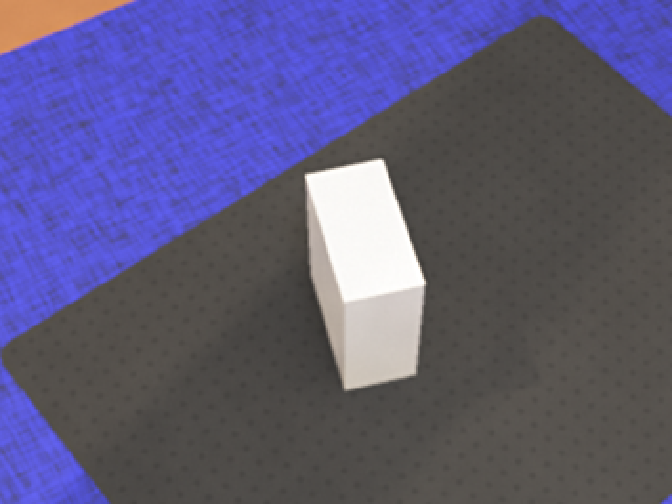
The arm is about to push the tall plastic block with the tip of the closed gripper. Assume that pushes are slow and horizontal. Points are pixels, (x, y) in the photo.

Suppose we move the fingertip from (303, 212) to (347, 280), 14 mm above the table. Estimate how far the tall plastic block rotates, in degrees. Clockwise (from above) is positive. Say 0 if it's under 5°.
0
